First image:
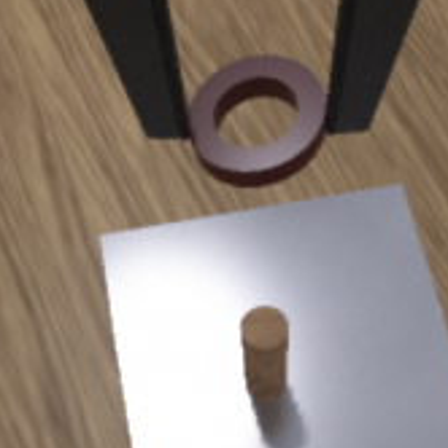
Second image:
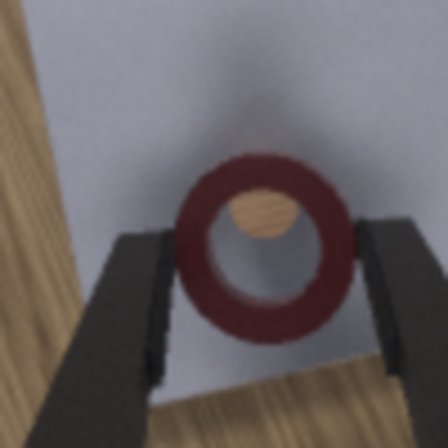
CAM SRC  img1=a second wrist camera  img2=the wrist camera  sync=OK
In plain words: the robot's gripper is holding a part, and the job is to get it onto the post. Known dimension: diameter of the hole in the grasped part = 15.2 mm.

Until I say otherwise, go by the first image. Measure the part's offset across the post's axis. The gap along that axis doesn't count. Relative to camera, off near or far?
Far
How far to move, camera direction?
1.7 mm toward the camera.
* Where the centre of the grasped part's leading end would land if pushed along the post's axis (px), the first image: (263, 321)
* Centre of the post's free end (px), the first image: (264, 326)
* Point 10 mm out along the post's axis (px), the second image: (264, 209)
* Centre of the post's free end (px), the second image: (264, 201)
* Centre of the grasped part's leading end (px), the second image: (267, 241)
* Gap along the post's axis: 56.4 mm
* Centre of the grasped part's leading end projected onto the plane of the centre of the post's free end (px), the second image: (263, 192)
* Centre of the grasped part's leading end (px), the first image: (258, 131)
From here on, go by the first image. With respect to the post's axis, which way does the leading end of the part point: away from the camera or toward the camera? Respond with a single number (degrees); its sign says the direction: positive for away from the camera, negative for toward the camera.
2.7
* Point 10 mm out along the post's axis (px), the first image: (263, 301)
